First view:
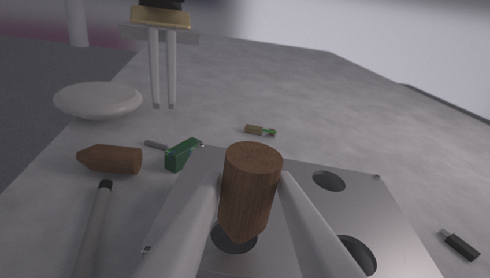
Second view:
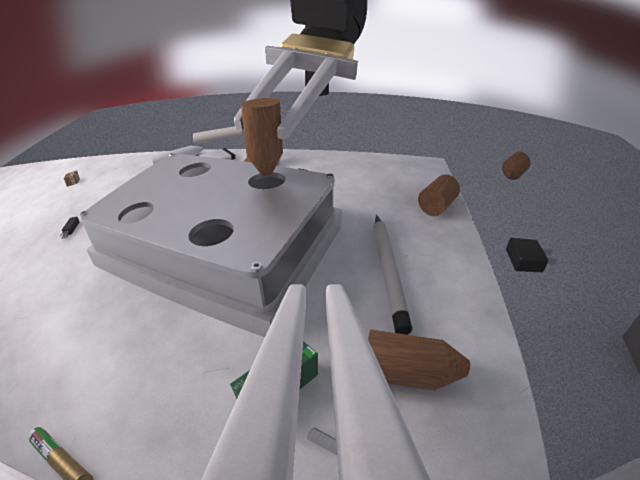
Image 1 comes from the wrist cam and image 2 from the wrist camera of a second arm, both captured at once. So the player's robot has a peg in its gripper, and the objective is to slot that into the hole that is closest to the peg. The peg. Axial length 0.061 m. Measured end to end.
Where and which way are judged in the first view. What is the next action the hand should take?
Move the peg 3.1 mm to the left and 5.5 mm further from the camera. Then slide it straight in.
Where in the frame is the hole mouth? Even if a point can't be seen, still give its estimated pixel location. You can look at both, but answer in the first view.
(234, 233)
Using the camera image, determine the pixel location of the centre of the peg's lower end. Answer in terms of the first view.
(238, 237)
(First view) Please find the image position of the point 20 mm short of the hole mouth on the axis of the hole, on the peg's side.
(238, 210)
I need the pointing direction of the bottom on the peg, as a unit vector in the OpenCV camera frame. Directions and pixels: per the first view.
[-0.16, 0.86, 0.48]
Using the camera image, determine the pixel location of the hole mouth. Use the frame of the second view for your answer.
(266, 180)
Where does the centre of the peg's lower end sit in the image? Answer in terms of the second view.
(266, 173)
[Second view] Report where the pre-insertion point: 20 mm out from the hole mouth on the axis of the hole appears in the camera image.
(264, 158)
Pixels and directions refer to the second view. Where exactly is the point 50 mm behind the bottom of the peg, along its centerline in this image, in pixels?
(261, 115)
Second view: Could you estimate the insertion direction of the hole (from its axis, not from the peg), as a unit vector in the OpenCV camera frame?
[0.01, 0.79, 0.61]
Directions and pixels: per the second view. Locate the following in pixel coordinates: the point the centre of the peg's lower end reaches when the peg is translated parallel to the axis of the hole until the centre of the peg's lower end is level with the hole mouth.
(266, 176)
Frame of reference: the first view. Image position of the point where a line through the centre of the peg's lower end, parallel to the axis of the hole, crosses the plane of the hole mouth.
(237, 241)
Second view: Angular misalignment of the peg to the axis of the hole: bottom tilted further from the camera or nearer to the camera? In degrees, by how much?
0°
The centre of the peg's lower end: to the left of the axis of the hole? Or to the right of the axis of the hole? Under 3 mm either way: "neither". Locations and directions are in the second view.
neither
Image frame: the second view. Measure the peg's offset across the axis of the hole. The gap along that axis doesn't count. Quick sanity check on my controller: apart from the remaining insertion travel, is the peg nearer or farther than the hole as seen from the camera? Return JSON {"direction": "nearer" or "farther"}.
{"direction": "farther"}
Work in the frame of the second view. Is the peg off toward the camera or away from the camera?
away from the camera
